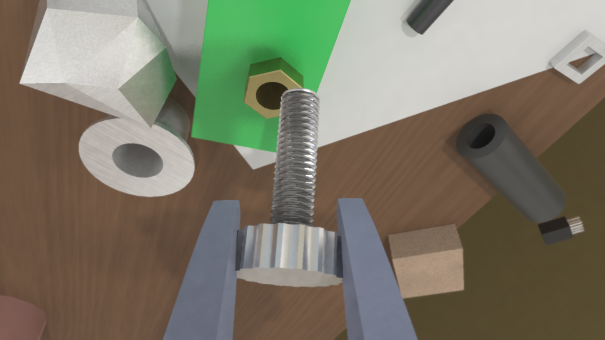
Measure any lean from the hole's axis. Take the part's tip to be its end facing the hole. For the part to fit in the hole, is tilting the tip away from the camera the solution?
Yes
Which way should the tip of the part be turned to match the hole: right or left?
Left
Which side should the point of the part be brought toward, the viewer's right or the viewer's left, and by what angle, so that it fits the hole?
The viewer's left, 3°
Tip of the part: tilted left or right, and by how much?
Right by 3°
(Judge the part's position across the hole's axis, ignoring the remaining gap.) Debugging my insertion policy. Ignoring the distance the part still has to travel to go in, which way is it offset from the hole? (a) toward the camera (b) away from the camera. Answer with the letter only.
a
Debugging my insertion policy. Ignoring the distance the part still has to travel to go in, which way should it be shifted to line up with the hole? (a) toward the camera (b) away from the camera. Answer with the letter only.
b
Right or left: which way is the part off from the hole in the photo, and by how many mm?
Right, 9.1 mm
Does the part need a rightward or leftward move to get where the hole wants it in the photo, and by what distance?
Leftward, 9.1 mm
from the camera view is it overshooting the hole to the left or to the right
to the right
